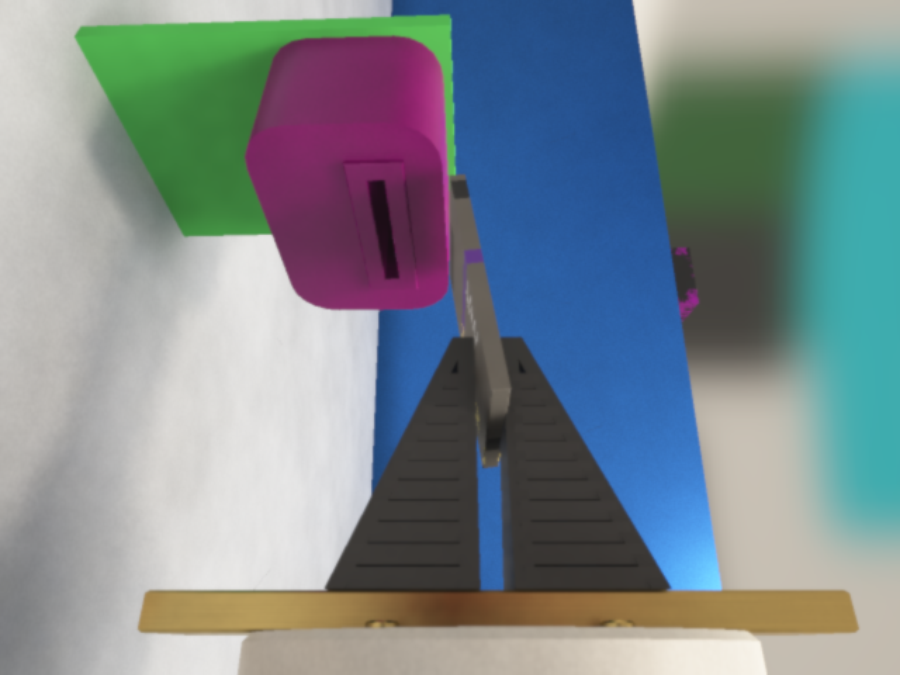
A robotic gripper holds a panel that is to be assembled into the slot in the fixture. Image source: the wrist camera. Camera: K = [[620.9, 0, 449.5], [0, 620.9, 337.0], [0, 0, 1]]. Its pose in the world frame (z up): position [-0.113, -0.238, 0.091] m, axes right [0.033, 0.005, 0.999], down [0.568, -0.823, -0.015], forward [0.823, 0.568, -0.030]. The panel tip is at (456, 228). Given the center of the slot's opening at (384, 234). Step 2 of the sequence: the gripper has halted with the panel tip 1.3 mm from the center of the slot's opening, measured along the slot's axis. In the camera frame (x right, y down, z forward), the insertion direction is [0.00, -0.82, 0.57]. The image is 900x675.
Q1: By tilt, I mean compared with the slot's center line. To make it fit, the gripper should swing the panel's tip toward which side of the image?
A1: Right
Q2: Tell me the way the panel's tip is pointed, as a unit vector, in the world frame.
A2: [-0.01, 0.99, -0.14]
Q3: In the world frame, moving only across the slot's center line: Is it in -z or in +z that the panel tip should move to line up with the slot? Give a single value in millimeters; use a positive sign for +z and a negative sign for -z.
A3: -17.4
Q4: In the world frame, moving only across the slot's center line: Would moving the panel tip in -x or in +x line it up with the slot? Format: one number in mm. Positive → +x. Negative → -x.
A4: 2.8
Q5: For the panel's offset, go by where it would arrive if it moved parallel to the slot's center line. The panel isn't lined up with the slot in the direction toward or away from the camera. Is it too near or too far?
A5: Too near
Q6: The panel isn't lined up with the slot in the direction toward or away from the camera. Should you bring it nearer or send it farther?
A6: Farther
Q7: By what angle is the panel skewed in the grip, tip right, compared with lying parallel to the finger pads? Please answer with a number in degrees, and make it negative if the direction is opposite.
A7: -8
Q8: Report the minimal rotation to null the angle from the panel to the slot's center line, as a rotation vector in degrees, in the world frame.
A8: [8, 0, 0]
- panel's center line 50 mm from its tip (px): (492, 417)
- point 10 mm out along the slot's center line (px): (381, 266)
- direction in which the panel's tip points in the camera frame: [-0.13, -0.82, 0.56]
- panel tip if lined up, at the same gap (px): (384, 238)
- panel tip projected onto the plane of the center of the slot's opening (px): (456, 224)
